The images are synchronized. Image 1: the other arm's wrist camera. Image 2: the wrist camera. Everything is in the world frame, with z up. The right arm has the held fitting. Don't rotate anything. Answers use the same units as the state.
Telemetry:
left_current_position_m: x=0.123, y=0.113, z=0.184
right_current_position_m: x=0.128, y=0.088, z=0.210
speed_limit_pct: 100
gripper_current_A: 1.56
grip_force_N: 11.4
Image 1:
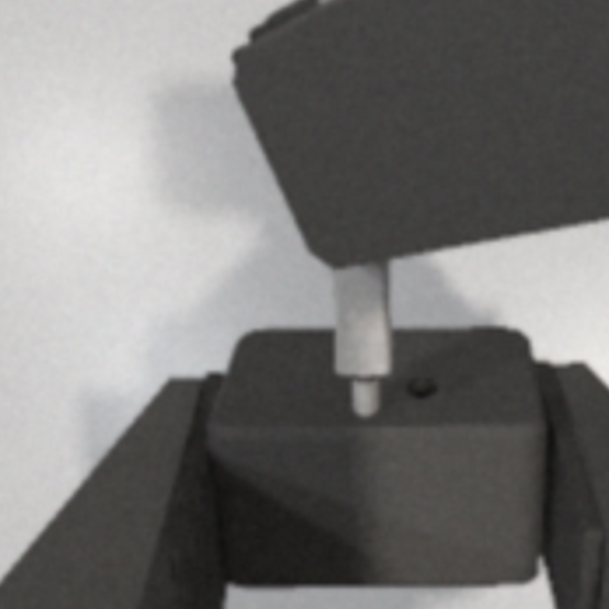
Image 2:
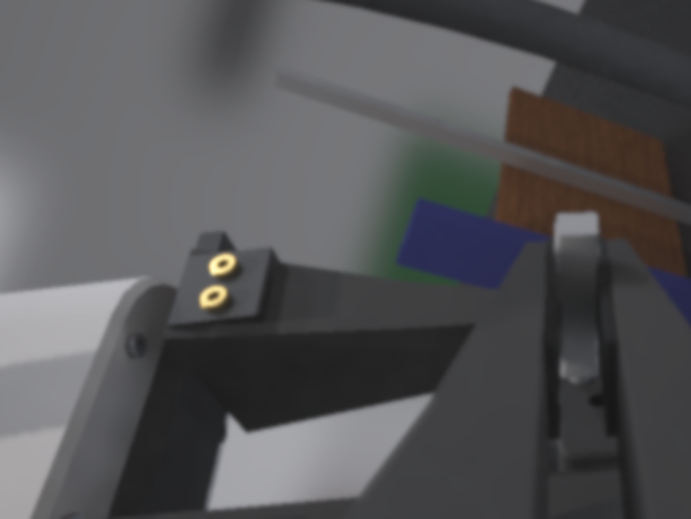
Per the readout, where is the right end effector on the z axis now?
0.210 m
